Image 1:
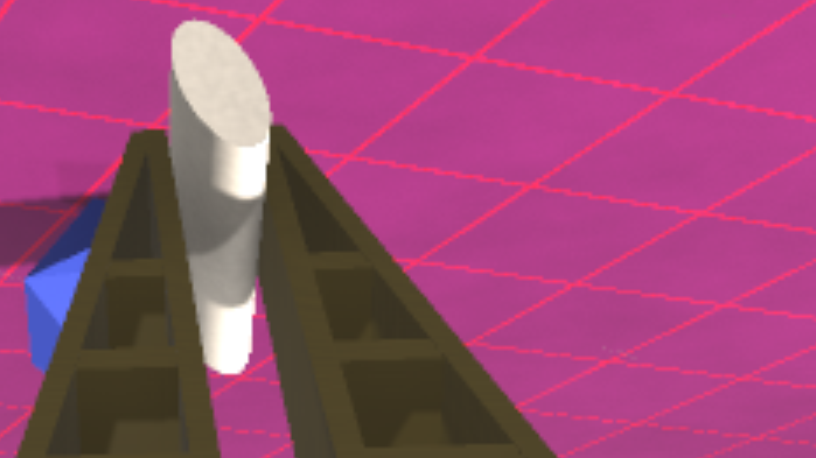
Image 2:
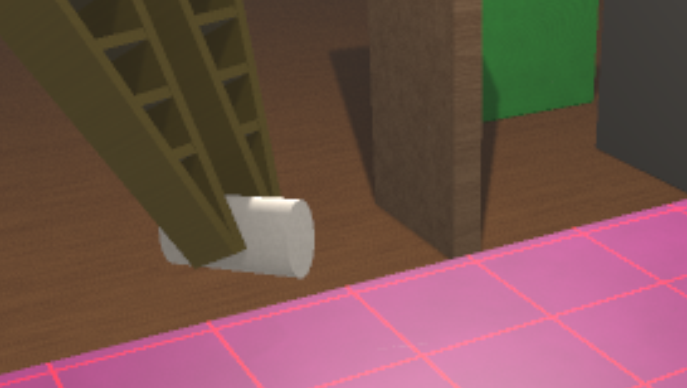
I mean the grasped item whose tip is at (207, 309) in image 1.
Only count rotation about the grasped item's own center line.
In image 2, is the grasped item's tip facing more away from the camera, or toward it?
toward

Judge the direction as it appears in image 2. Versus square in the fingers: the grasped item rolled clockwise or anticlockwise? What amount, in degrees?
clockwise, 15.4°
